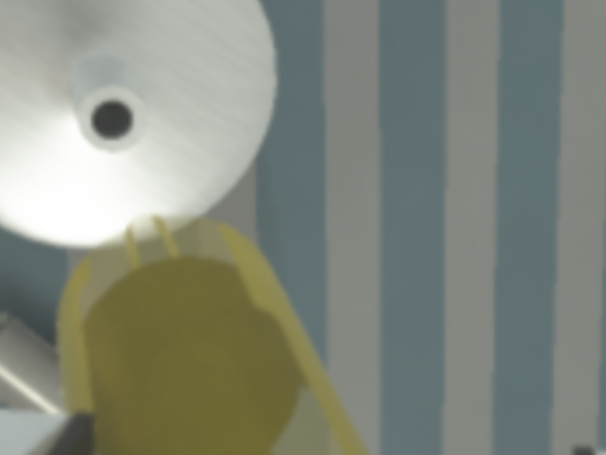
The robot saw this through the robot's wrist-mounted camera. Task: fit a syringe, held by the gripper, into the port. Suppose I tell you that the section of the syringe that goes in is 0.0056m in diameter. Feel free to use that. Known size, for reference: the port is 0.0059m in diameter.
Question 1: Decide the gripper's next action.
It's lined up and straight, so guide it straight in.
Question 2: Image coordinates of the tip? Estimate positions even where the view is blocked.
(146, 232)
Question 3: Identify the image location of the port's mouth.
(112, 120)
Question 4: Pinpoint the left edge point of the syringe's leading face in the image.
(124, 235)
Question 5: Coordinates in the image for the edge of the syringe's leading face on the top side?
(144, 213)
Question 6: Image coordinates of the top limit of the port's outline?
(111, 99)
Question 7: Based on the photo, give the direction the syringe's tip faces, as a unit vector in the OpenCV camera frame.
[-0.31, -0.22, 0.93]
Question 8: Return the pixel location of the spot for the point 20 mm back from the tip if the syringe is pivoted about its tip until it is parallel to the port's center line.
(166, 301)
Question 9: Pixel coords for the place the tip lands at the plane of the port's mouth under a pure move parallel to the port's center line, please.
(112, 119)
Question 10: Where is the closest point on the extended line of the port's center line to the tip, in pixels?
(146, 234)
